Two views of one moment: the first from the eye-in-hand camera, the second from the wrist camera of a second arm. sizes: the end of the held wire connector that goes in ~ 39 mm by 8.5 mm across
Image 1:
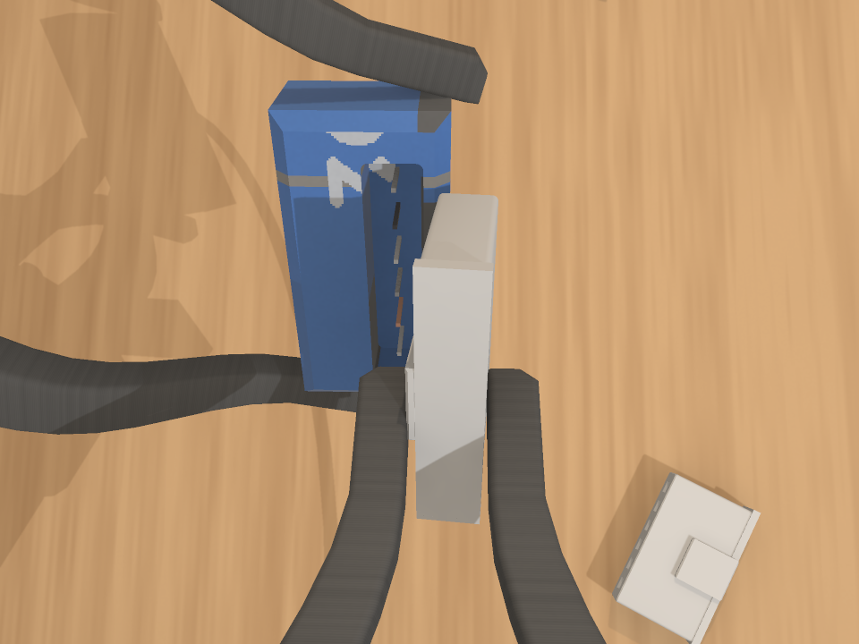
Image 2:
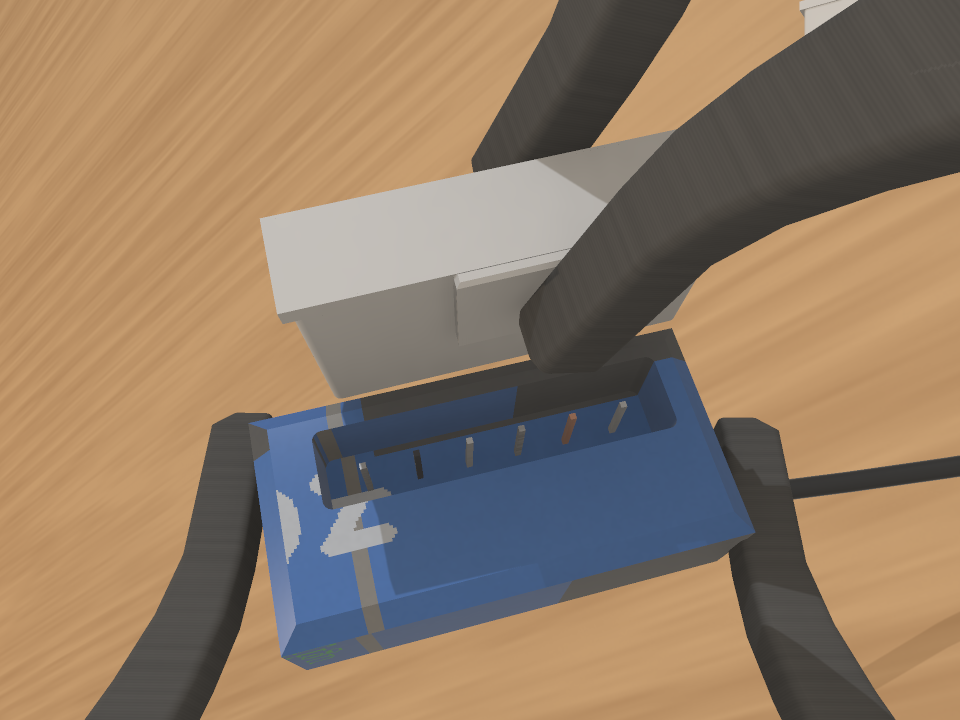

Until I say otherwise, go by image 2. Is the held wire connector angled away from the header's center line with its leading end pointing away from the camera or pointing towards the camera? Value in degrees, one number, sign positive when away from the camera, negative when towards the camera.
5.5

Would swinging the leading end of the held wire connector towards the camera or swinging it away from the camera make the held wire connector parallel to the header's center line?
Towards

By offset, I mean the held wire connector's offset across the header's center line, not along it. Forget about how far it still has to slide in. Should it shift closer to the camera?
Yes

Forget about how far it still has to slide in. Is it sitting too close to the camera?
No

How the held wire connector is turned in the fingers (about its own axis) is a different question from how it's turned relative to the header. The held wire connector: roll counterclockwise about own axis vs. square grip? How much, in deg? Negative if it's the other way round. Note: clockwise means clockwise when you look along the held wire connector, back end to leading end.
-0.1

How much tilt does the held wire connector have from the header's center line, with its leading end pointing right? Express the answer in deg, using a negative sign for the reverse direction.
0.1
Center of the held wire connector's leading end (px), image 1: (464, 311)
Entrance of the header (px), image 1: (395, 283)
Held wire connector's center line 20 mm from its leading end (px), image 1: (452, 390)
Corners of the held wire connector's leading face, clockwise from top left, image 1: (438, 192), (498, 194), (487, 411), (437, 407)
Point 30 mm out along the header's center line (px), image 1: (378, 410)
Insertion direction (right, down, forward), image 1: [0.03, -0.56, 0.83]
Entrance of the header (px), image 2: (496, 429)
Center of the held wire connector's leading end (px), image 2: (499, 325)
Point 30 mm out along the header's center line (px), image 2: (511, 286)
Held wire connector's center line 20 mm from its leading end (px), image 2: (506, 237)
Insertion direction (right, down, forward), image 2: [-0.02, 0.44, 0.90]
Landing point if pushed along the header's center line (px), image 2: (498, 337)
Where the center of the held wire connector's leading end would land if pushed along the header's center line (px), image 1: (464, 301)

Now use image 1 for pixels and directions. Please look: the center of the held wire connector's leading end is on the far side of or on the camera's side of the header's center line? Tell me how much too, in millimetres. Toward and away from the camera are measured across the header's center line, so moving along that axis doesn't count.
Far side, 2.6 mm

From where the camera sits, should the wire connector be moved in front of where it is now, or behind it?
in front
